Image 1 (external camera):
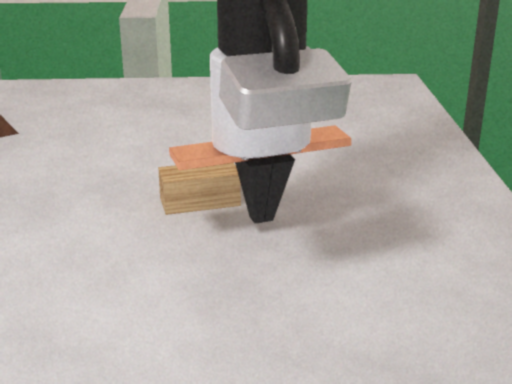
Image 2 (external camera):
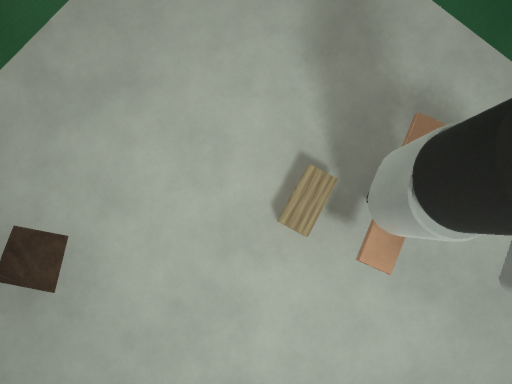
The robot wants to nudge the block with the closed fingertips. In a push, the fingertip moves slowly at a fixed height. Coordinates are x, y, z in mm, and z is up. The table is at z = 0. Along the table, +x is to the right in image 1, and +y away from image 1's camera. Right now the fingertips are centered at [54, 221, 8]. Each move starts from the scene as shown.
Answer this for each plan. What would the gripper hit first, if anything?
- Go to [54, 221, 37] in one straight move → Nothing
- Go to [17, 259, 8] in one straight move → The block
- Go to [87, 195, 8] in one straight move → Nothing
